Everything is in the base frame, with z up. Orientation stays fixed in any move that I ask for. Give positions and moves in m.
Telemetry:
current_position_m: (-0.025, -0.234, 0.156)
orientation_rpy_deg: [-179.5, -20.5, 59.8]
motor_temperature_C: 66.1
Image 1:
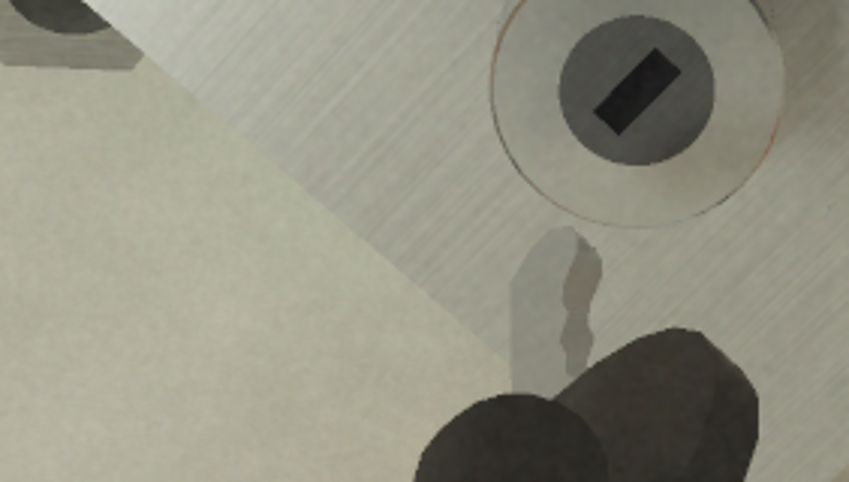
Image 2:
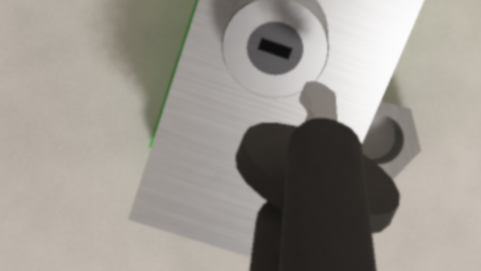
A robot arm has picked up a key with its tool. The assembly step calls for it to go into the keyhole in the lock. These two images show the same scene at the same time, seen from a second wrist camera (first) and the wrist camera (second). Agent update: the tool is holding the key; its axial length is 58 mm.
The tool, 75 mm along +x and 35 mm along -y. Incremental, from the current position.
(0.075, -0.035, 0.000)
